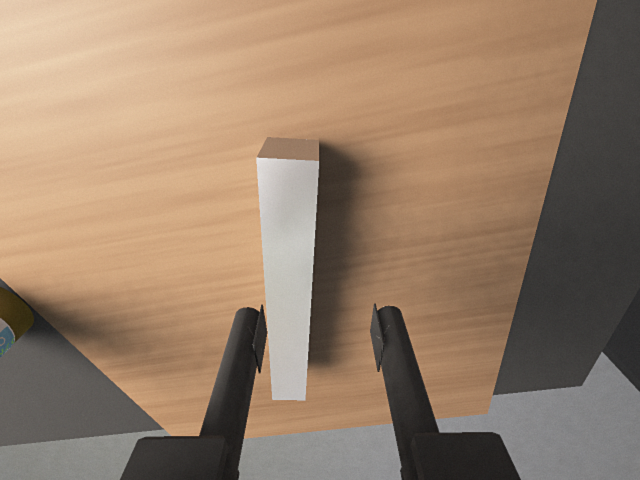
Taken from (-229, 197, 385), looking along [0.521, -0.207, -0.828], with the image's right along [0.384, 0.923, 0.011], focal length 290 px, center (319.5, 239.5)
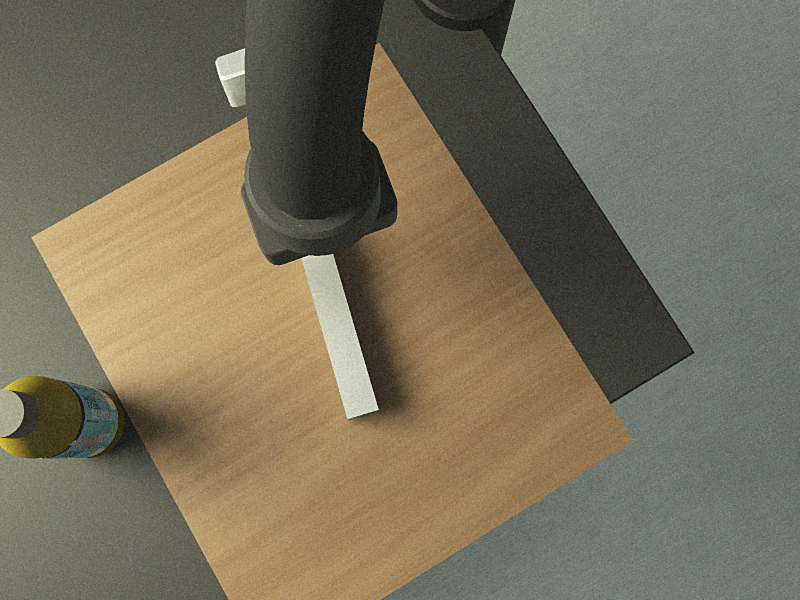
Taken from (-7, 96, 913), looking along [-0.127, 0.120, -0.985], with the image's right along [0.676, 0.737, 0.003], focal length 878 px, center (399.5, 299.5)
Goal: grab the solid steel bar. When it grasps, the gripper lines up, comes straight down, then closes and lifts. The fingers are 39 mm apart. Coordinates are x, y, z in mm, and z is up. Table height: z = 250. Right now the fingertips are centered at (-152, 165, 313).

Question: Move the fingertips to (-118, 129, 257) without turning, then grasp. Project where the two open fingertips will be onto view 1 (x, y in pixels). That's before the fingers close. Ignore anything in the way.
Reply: (253, 298) and (317, 297)

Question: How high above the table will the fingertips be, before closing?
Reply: 7 mm

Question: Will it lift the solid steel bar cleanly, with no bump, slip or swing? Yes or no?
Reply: Yes
